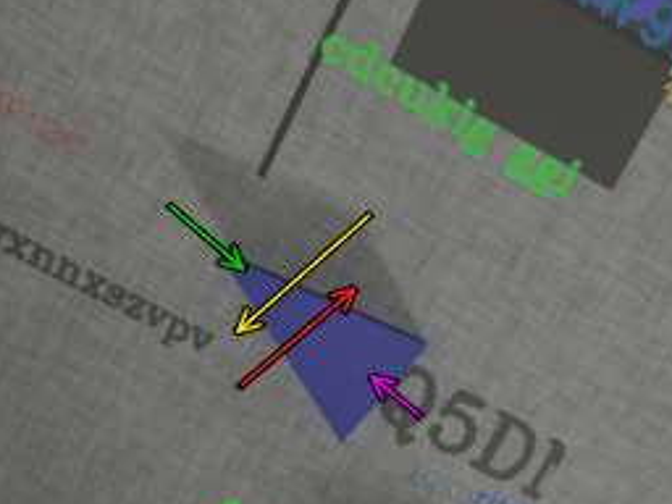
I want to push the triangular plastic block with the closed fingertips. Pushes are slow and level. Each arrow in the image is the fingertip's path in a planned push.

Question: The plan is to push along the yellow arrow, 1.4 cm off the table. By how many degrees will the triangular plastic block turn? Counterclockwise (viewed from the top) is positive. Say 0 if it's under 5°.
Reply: 39
